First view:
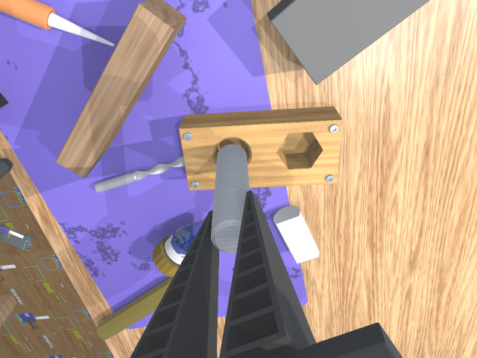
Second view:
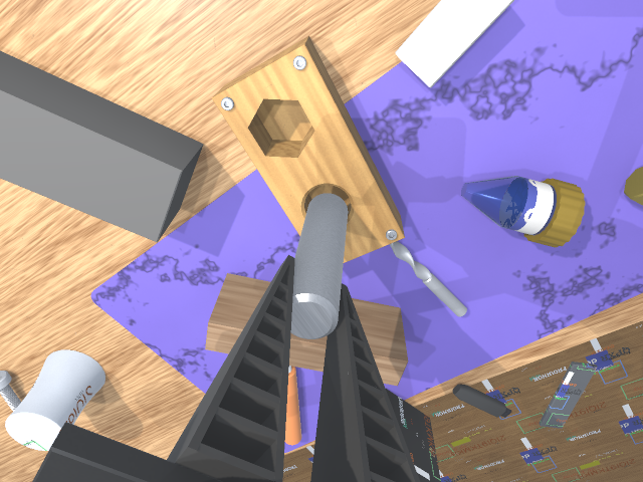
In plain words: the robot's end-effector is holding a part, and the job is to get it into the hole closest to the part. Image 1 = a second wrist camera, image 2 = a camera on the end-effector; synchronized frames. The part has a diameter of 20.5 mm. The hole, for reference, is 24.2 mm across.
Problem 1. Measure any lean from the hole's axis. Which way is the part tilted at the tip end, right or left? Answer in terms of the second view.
Right
